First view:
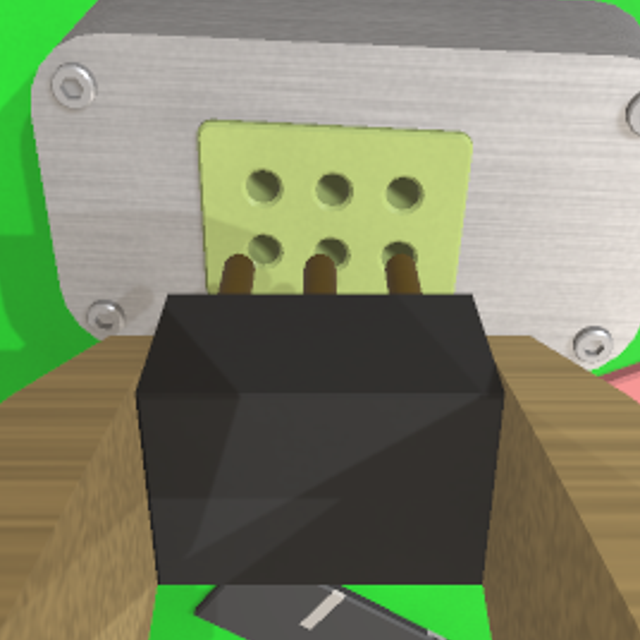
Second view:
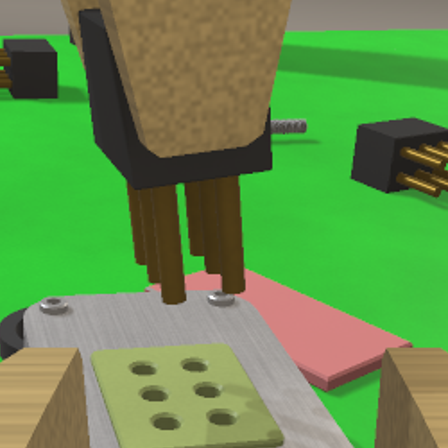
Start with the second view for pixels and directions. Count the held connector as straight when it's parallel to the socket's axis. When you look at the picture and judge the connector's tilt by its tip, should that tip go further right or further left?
The tip should go further left.
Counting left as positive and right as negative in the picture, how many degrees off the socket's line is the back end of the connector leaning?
8°
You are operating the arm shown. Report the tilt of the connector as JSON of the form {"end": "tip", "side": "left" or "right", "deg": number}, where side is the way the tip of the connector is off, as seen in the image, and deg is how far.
{"end": "tip", "side": "right", "deg": 8}
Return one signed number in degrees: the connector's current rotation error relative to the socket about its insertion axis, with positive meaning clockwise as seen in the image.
-2
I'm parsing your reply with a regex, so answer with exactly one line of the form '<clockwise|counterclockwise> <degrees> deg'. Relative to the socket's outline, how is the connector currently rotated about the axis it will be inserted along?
counterclockwise 2 deg
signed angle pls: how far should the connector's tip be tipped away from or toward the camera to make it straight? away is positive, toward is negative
+2°
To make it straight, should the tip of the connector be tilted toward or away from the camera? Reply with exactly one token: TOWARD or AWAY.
AWAY
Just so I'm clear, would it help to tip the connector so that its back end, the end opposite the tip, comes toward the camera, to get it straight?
Yes
